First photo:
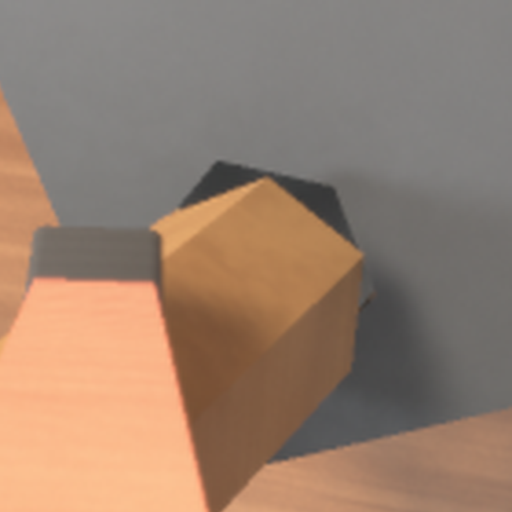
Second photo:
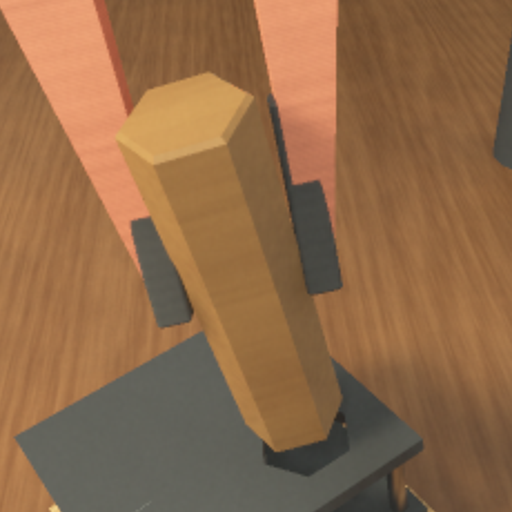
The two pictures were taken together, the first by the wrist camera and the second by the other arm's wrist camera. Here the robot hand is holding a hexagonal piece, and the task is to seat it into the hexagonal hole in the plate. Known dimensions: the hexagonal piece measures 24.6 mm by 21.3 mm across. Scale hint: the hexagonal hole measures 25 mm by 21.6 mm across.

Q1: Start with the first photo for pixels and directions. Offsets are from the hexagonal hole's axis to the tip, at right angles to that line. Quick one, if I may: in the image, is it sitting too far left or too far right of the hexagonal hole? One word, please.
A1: right
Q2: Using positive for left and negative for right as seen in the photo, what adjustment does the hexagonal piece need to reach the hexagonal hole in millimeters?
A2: +2.0 mm
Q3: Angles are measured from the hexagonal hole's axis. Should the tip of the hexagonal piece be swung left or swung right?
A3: It should be swung left.
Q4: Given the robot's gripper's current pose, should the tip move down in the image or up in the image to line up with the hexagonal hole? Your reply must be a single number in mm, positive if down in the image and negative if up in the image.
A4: 1.0
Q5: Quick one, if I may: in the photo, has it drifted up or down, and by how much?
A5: Up, 1.0 mm
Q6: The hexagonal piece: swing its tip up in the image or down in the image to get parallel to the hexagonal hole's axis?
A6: up
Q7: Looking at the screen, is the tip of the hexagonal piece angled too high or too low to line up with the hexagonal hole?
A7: Too low
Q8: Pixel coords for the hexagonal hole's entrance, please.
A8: (260, 267)
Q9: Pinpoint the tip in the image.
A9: (260, 289)
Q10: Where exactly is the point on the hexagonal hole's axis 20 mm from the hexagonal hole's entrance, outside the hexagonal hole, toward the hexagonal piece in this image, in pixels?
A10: (205, 345)
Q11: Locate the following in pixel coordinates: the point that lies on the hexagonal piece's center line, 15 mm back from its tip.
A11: (207, 337)
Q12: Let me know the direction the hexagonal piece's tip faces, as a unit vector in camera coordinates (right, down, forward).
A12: [0.42, -0.36, 0.83]
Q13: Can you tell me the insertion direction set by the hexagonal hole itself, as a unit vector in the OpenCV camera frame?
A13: [0.36, -0.44, 0.82]
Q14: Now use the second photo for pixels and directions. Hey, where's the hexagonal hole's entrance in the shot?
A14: (304, 438)
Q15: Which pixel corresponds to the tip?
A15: (295, 413)
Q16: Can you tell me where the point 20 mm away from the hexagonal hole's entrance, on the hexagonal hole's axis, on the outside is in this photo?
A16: (292, 384)
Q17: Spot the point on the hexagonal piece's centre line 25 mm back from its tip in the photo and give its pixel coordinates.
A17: (270, 348)
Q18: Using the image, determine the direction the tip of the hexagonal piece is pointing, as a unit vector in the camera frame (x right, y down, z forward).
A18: [0.20, 0.57, 0.79]
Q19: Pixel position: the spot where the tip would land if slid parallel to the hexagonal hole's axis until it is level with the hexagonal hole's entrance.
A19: (299, 433)
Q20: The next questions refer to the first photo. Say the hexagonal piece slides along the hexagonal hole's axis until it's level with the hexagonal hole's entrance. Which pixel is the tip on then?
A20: (279, 262)
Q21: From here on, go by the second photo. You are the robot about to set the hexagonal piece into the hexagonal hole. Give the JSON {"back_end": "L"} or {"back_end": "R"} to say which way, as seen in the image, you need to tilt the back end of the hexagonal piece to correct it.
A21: {"back_end": "R"}
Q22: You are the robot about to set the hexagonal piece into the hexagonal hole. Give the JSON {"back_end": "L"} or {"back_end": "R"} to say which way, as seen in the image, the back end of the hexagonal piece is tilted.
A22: {"back_end": "L"}
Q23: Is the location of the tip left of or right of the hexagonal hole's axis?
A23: left
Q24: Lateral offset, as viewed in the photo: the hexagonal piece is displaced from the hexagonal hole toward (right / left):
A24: Left
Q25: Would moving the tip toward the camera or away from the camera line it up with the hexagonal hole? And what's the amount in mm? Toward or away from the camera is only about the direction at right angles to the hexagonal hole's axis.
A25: 2.0 mm toward
